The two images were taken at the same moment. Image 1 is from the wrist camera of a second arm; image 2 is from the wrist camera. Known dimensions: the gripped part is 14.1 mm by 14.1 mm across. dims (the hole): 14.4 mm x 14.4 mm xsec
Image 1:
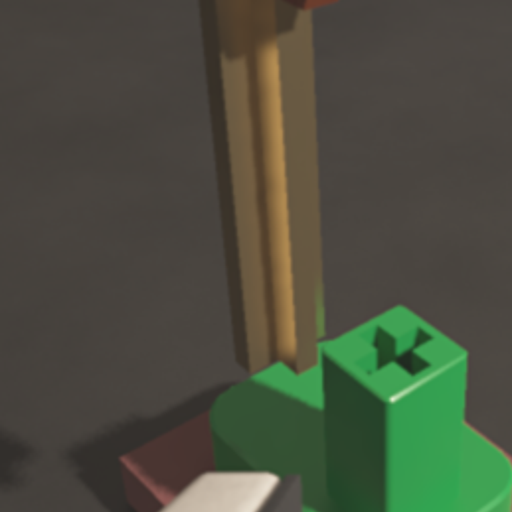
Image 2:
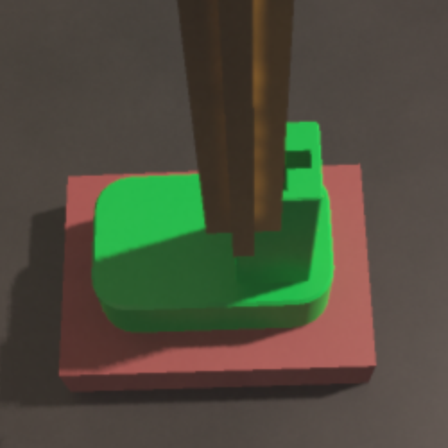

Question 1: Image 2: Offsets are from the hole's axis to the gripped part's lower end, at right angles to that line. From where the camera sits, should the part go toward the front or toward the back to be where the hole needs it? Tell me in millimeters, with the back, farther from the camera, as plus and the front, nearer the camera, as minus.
+17.9 mm
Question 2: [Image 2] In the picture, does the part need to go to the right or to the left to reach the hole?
It needs to go to the right.
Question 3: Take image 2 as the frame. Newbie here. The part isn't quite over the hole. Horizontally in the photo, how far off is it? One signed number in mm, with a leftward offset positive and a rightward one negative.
+6.3 mm
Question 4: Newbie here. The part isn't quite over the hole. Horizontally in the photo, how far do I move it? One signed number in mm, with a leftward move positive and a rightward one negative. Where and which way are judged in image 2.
-6.3 mm
